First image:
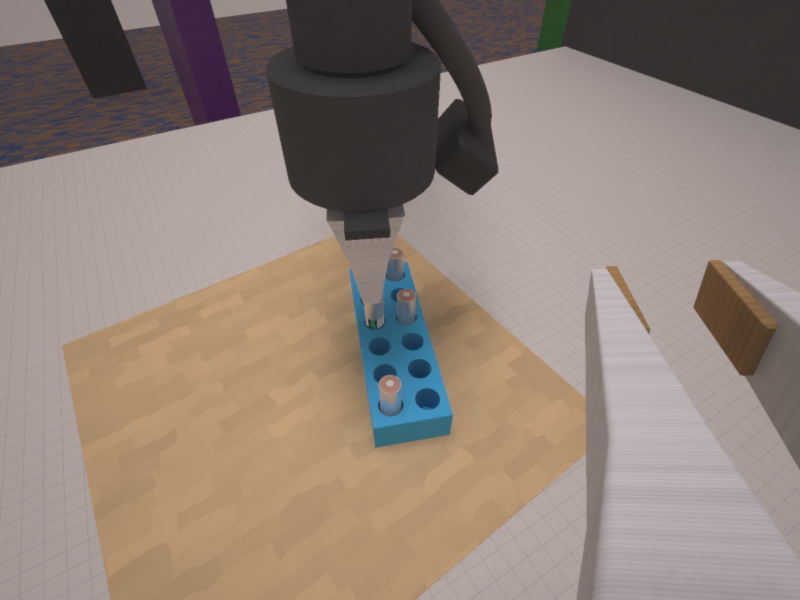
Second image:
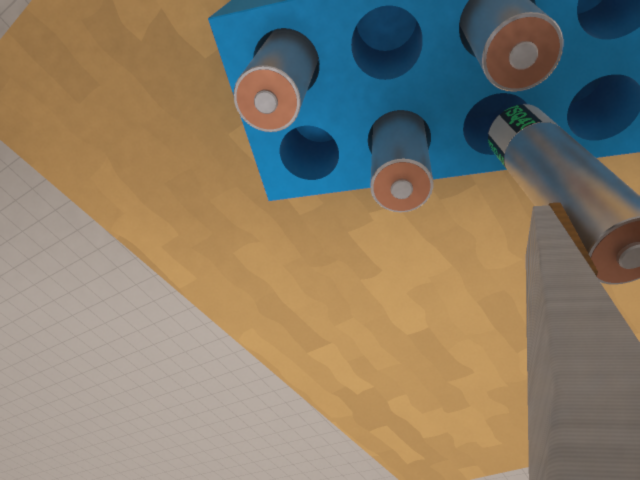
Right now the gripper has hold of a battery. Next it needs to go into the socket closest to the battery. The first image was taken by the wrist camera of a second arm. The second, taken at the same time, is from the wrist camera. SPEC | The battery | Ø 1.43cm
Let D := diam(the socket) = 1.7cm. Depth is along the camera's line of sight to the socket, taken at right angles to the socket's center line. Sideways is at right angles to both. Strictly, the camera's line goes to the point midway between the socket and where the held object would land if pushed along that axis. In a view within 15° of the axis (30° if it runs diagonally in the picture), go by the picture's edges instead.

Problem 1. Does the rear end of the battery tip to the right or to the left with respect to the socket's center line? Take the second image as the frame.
Right
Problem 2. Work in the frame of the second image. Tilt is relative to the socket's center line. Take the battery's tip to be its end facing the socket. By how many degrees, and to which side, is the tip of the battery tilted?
8° to the left
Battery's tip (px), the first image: (374, 321)
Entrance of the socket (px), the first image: (374, 321)
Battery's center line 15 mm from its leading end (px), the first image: (374, 310)
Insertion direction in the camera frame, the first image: [0.00, 0.70, 0.72]
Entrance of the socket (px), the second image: (497, 125)
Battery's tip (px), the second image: (516, 131)
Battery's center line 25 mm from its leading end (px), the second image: (561, 179)
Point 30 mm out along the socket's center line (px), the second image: (524, 184)
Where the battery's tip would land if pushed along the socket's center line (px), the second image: (512, 124)
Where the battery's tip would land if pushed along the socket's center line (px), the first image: (375, 325)
